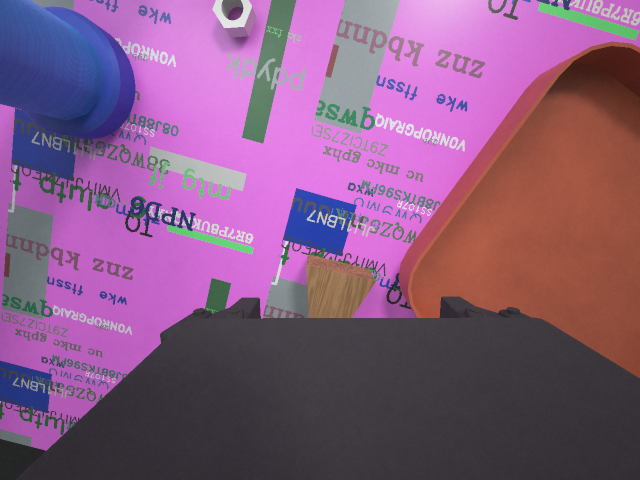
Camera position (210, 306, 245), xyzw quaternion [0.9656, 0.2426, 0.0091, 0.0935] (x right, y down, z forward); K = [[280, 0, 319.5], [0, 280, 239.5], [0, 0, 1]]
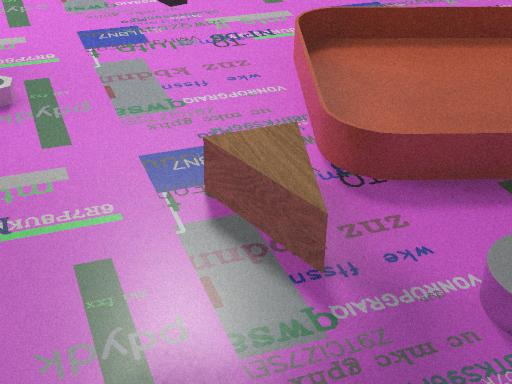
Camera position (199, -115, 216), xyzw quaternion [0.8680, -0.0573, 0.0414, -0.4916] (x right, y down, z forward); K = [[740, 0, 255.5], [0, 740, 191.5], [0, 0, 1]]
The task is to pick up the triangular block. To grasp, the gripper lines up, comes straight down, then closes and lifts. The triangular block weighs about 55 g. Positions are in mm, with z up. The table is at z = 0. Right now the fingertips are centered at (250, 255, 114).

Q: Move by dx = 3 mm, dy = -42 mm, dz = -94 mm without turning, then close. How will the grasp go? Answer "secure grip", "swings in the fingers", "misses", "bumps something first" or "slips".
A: secure grip

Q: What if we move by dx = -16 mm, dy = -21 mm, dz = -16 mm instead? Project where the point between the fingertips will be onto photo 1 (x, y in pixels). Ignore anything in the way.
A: (304, 321)

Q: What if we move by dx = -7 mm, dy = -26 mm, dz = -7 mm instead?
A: (313, 345)
